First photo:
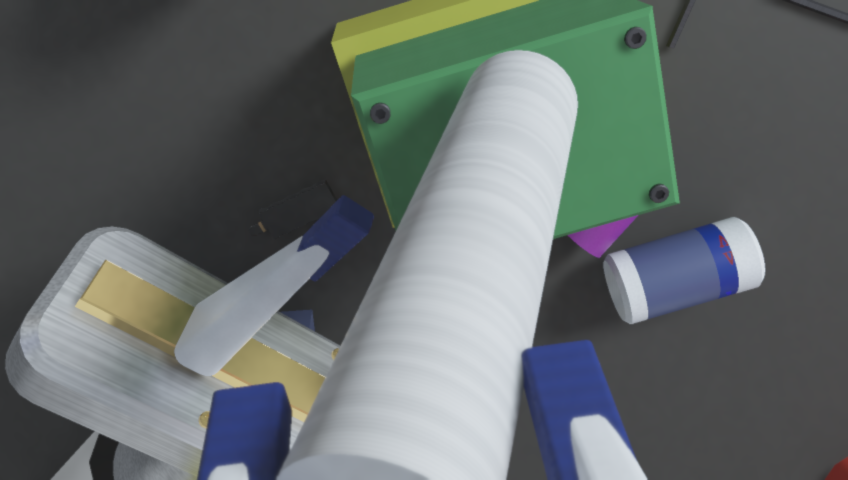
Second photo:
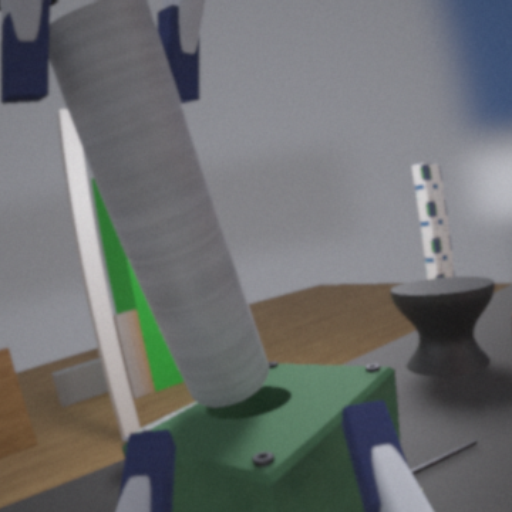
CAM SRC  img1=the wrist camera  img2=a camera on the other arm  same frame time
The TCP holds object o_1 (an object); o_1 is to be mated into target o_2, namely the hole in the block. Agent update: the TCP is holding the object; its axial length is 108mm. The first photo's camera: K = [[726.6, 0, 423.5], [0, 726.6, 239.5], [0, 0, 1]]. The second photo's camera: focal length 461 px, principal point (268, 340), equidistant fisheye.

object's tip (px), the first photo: (520, 104)
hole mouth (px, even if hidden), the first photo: (515, 127)
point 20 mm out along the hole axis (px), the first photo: (532, 153)
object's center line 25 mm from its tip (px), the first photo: (501, 159)
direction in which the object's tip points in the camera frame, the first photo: [0.25, -0.59, 0.77]
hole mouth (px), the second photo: (248, 401)
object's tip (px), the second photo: (228, 377)
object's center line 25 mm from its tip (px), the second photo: (201, 310)
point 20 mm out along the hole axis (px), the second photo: (236, 337)
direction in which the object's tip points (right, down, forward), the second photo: [0.26, 0.80, 0.55]
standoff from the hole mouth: 6.8 mm
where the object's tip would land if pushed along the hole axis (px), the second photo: (232, 397)
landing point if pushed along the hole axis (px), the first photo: (514, 97)
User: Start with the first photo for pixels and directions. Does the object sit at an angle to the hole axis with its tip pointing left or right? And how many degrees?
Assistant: 18.0 degrees right
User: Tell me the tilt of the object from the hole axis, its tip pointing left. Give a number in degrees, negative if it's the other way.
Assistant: -18.0
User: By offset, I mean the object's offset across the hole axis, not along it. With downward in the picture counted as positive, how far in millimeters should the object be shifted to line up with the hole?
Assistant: +7.3 mm
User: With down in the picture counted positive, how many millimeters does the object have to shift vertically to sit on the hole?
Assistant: 7.3 mm
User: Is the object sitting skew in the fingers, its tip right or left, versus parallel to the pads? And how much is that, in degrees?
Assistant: 19.4 degrees right
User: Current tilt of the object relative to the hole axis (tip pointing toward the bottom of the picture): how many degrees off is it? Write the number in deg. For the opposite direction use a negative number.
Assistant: -12.0
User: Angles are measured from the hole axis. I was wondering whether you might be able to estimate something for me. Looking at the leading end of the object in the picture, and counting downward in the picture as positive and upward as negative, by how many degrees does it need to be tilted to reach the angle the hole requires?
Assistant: +12.0°
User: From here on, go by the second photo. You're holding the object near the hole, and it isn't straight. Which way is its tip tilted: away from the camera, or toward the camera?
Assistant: away
